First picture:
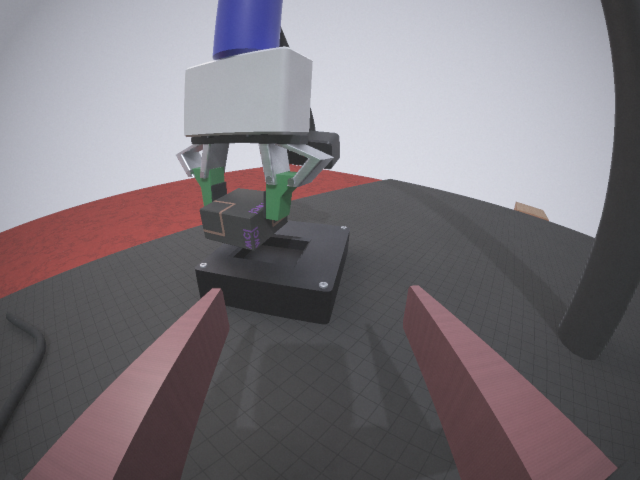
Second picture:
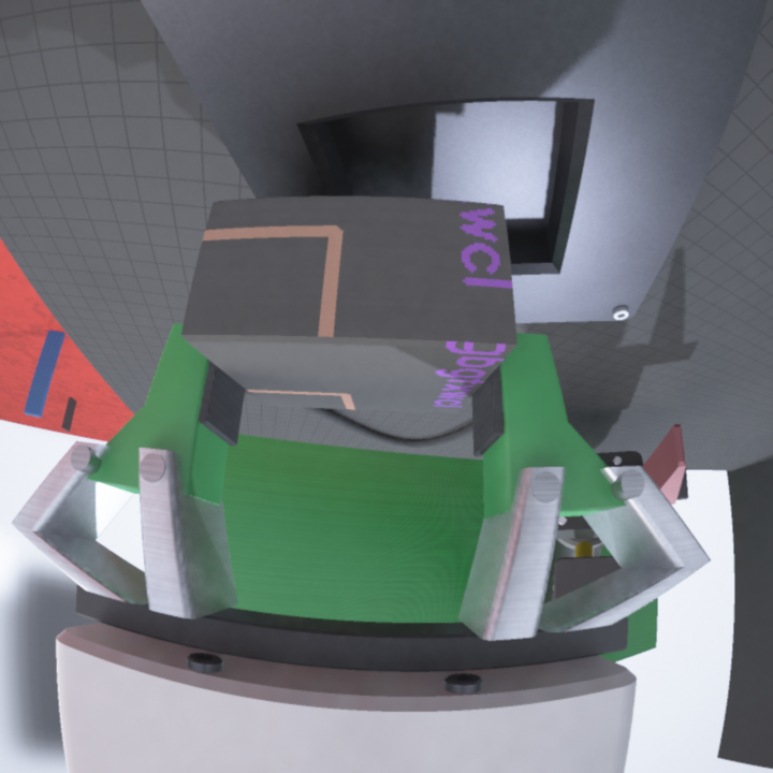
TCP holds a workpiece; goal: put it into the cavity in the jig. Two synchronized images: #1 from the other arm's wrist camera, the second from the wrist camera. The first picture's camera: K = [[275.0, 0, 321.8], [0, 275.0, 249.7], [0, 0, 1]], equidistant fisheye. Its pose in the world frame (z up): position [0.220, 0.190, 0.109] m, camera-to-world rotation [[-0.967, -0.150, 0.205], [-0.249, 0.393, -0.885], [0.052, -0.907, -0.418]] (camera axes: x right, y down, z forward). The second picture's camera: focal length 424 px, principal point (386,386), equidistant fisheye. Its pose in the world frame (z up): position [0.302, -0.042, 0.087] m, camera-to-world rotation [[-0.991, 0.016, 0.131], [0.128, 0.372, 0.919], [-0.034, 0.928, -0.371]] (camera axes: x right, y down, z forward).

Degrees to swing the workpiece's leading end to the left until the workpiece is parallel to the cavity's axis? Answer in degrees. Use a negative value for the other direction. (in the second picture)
0
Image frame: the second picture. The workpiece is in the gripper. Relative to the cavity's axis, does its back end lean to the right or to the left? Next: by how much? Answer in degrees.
0°
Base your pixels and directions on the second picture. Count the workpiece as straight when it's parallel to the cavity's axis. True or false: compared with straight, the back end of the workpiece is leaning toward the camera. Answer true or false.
false
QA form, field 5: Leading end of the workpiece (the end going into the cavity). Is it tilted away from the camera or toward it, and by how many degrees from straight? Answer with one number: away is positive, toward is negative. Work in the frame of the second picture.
-8°
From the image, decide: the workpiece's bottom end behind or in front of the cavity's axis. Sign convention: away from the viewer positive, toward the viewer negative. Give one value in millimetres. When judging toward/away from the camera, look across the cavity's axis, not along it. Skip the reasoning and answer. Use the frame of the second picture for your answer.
5.6
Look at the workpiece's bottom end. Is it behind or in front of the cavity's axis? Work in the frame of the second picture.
behind
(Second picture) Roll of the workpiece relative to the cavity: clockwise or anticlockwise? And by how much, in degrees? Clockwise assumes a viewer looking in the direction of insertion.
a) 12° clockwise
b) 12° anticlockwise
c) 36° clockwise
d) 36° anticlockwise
a
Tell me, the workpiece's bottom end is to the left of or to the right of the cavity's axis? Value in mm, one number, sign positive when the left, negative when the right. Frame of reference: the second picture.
18.6
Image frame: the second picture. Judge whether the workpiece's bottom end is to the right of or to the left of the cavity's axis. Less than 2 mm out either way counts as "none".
left
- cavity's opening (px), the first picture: (272,246)
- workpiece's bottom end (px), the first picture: (247,230)
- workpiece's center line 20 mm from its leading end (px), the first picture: (243,205)
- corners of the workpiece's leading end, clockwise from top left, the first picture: (206,238), (241,214), (286,223), (254,250)
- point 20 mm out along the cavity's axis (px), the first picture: (272,221)
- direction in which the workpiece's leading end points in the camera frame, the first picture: [0.00, 0.85, 0.53]
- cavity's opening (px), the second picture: (456,205)
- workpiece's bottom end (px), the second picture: (361,267)
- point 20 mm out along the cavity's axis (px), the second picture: (462,285)
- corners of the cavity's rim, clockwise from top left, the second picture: (311,130), (582,108), (553,269), (369,279)
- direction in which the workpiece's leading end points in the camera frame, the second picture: [0.04, -0.97, 0.24]
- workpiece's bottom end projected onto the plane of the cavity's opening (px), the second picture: (365,223)
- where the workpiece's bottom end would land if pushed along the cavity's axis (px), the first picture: (247,245)
